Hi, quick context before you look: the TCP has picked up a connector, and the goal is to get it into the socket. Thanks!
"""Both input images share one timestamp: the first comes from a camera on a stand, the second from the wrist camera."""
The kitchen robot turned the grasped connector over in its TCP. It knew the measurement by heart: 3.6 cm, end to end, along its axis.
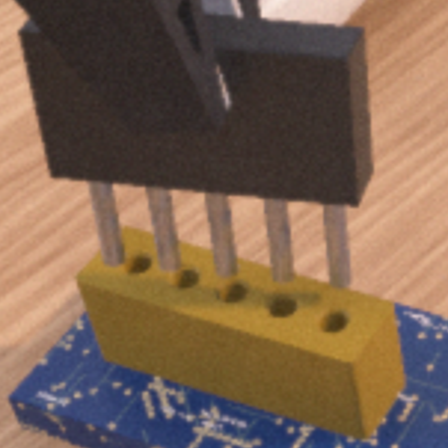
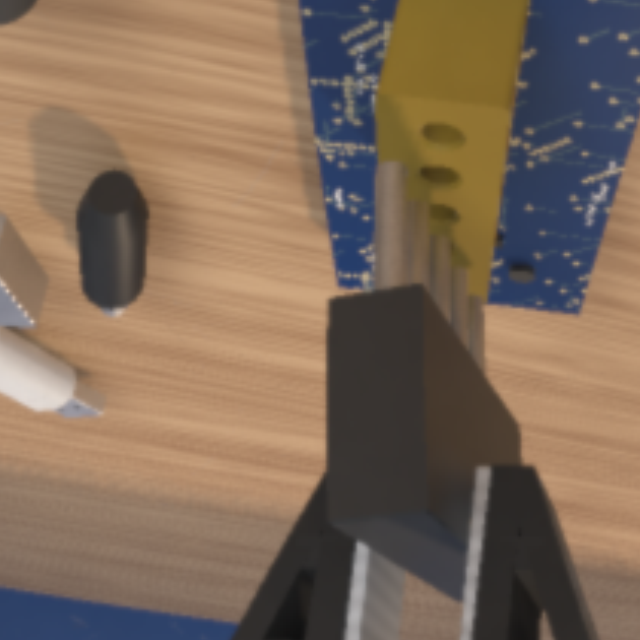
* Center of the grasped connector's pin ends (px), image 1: (227, 271)
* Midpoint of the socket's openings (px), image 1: (232, 290)
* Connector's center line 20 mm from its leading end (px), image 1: (209, 142)
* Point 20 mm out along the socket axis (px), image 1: (203, 177)
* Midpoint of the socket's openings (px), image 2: (438, 214)
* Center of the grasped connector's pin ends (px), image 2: (435, 241)
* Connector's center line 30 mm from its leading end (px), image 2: (441, 509)
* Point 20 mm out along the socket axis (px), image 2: (411, 383)
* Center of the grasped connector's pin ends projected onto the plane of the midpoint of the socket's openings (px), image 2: (439, 214)
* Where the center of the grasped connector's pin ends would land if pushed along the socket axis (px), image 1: (232, 289)

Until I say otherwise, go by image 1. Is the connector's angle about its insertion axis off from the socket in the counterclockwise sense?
Yes.

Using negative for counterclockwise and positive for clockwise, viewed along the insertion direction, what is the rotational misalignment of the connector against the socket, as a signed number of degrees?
-16°

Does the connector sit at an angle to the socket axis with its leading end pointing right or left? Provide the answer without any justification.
Left

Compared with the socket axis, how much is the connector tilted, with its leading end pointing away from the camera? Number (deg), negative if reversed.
-7

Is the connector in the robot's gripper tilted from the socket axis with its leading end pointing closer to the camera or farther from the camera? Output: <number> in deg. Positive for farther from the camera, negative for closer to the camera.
-7
